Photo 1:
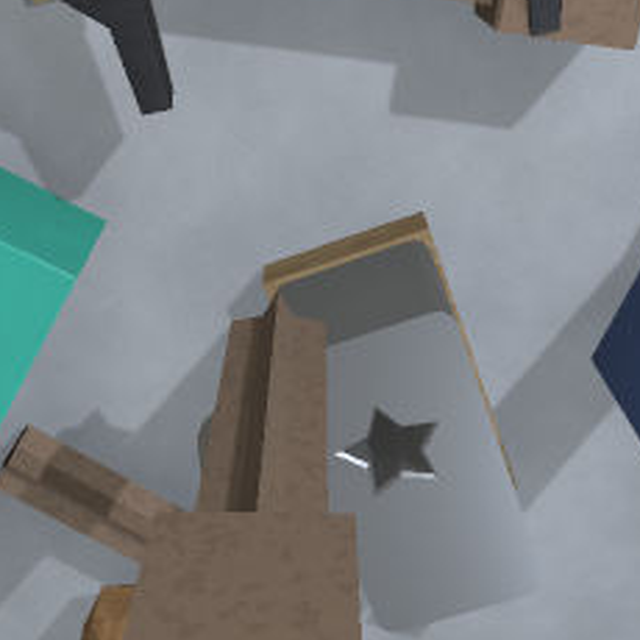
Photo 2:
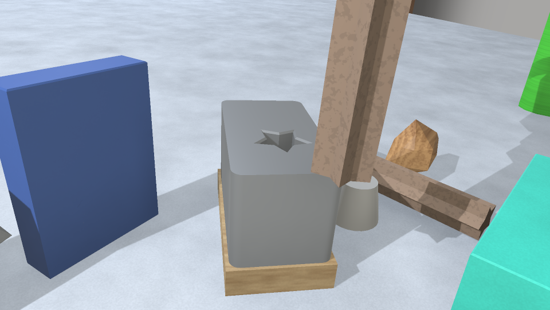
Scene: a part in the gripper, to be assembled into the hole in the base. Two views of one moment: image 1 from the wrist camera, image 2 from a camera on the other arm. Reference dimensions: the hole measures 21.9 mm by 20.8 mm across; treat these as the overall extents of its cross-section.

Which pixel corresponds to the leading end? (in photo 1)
x=278, y=335
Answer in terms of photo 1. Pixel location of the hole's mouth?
x=392, y=451
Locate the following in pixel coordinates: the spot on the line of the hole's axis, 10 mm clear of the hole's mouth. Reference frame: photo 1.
x=396, y=478
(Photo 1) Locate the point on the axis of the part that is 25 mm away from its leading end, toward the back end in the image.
x=273, y=398
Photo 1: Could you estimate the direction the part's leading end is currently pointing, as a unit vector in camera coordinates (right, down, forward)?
[0.03, -0.36, 0.93]
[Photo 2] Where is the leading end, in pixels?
x=340, y=172
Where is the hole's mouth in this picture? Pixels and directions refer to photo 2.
x=281, y=139
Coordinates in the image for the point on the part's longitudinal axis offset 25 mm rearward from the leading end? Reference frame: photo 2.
x=353, y=102
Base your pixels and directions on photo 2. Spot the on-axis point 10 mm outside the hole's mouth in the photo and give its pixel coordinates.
x=283, y=116
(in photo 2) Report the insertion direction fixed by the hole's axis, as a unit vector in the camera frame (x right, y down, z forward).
[-0.07, 0.90, 0.44]
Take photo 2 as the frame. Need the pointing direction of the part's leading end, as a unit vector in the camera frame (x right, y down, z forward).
[-0.10, 0.89, 0.44]
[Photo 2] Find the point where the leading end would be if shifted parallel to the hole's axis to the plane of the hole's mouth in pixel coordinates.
x=338, y=185
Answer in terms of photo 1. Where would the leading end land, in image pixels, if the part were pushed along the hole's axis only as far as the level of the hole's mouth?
x=278, y=324
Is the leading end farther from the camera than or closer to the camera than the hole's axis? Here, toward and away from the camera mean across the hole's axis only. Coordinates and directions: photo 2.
closer
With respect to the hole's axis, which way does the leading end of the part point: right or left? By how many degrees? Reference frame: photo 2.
2° left
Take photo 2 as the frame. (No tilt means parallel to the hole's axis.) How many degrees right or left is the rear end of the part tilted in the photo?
2° right.
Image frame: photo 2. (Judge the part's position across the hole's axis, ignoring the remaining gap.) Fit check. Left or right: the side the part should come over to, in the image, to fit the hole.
Left
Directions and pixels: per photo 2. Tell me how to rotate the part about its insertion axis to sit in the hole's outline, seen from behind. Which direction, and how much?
Counterclockwise, 20 degrees
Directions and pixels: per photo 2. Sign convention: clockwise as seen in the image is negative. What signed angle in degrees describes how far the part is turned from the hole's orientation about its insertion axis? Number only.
-20
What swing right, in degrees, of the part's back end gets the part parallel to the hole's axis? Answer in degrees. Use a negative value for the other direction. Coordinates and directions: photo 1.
2
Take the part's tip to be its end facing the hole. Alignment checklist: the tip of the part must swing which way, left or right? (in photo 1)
left
